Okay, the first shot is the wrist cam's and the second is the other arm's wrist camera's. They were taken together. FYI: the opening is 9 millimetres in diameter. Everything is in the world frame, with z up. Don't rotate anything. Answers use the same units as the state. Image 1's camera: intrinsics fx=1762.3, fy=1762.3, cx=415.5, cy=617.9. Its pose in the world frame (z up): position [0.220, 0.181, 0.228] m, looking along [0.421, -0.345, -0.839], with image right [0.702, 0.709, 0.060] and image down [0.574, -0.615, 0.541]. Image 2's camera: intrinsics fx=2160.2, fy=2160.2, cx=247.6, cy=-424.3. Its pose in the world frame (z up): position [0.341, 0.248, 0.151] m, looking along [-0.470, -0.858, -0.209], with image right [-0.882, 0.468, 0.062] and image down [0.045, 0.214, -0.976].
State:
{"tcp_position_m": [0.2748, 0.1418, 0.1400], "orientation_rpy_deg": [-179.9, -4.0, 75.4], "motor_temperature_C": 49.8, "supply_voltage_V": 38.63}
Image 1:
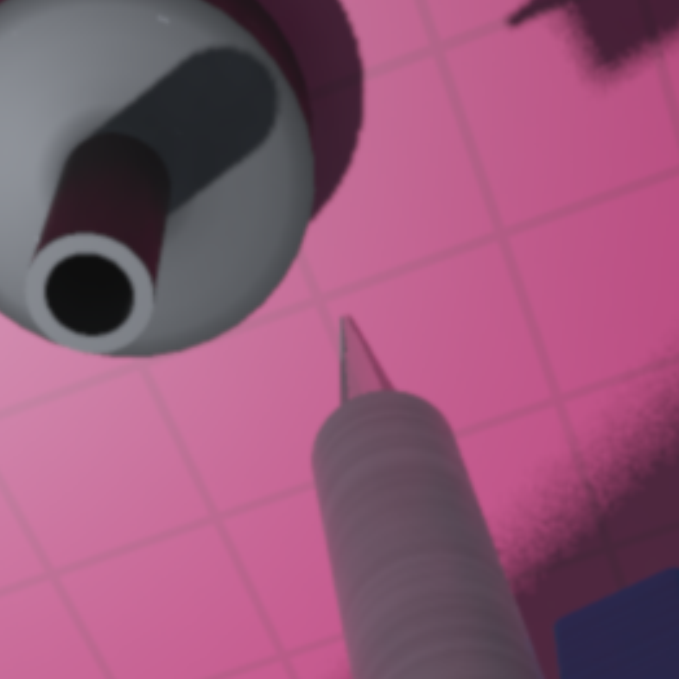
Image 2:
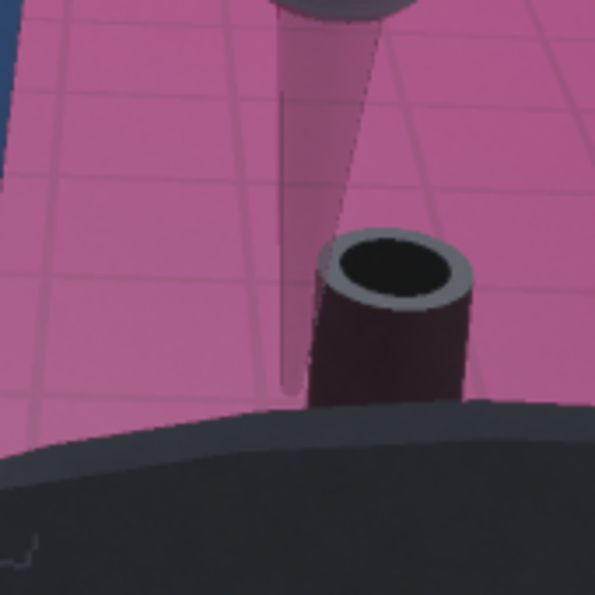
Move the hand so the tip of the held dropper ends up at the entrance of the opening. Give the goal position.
[0.2557, 0.1251, 0.1362]
